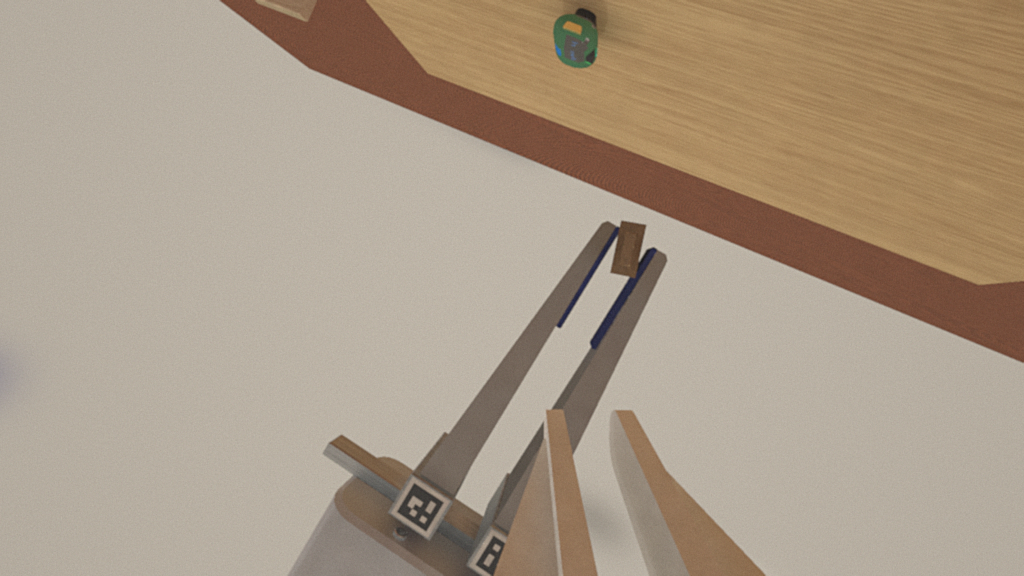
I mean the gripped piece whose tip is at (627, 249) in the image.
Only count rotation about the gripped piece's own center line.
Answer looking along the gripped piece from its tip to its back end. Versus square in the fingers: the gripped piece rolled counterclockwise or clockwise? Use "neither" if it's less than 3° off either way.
counterclockwise
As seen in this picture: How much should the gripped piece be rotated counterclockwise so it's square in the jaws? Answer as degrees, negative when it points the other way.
-20
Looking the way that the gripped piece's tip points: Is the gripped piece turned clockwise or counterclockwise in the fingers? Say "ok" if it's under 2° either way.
clockwise
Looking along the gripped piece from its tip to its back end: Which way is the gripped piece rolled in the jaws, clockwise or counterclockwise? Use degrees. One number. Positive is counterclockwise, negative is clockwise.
20
